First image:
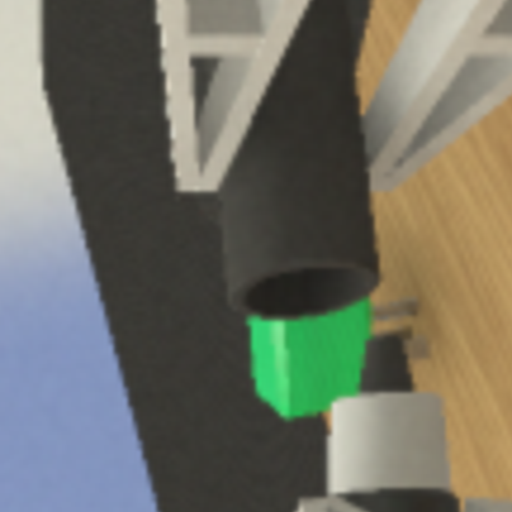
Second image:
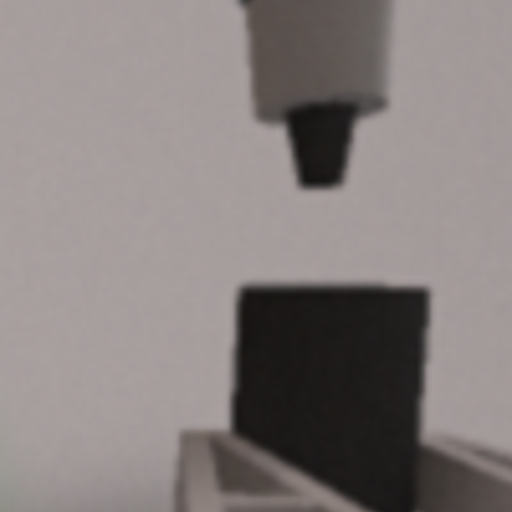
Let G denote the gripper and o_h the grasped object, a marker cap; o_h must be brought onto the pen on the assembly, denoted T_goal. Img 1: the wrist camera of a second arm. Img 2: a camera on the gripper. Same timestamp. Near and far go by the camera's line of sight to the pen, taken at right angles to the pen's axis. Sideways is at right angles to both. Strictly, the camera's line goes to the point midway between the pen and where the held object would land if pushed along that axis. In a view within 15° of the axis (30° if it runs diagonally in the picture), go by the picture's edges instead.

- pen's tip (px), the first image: (384, 339)
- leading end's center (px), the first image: (303, 292)
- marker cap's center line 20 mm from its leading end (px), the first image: (284, 113)
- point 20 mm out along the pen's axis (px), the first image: (377, 131)
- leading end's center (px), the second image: (332, 286)
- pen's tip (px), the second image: (321, 185)
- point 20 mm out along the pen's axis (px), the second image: (323, 444)
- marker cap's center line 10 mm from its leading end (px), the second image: (324, 407)
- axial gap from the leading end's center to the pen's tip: 6.5 mm
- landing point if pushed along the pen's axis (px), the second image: (331, 208)
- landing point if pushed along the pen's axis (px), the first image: (305, 357)

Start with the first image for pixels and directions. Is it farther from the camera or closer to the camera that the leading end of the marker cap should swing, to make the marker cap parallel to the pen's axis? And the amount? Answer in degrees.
farther, 9.8°

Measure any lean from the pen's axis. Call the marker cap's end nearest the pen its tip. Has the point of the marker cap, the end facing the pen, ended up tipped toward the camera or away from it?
Toward the camera

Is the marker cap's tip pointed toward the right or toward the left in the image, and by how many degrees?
Toward the right, 4.2°

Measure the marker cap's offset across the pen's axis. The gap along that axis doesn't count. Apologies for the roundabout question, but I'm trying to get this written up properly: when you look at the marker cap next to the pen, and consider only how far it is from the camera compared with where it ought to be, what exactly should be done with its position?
Move it closer to the camera

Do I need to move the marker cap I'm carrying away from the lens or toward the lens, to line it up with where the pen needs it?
I need to move it toward the lens.

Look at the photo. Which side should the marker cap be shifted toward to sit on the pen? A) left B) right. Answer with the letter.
B
